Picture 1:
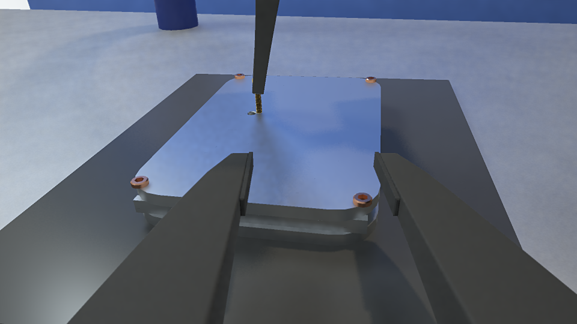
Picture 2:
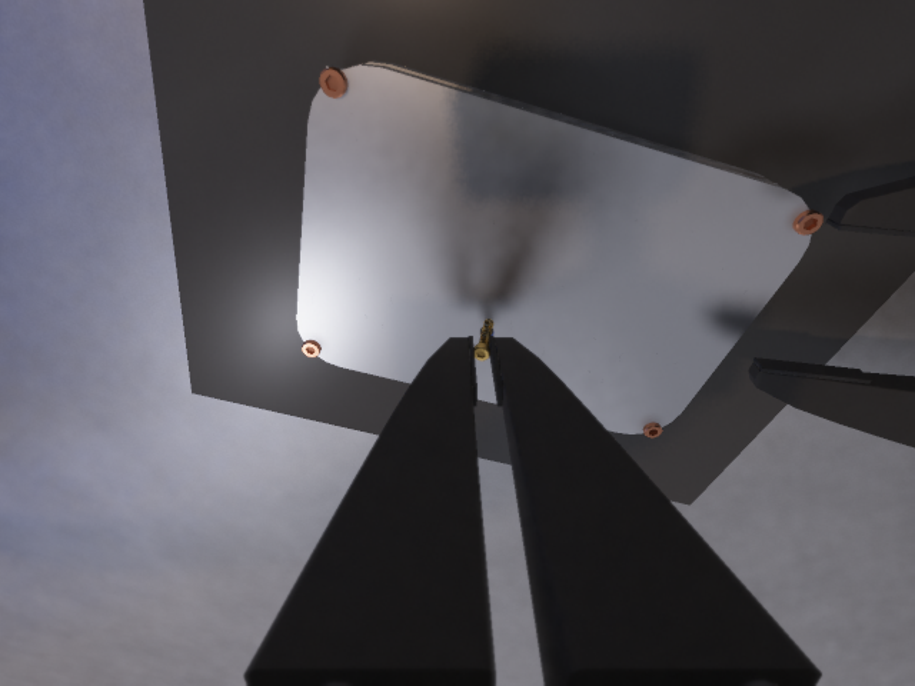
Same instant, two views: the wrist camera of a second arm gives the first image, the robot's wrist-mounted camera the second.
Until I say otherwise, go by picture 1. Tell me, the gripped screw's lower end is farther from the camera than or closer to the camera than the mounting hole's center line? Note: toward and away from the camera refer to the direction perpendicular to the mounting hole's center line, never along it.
Closer
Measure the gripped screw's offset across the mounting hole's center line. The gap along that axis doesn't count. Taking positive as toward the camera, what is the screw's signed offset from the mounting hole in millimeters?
+0.7 mm
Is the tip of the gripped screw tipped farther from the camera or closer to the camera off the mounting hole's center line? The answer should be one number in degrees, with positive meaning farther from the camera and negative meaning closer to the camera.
-7
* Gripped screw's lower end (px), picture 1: (259, 112)
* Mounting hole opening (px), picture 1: (251, 113)
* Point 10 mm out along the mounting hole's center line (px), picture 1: (249, 93)
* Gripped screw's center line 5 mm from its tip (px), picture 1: (258, 102)
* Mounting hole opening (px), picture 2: (486, 332)
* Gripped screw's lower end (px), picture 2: (489, 322)
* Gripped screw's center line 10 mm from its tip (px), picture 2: (484, 341)
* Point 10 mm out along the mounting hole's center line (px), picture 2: (486, 351)
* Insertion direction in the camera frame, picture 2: [0.07, -0.58, 0.81]
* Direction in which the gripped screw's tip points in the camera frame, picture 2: [0.19, -0.57, 0.80]
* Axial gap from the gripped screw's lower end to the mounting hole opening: 0.3 mm
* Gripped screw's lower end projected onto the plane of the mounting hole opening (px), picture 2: (489, 322)
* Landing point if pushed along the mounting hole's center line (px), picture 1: (259, 113)
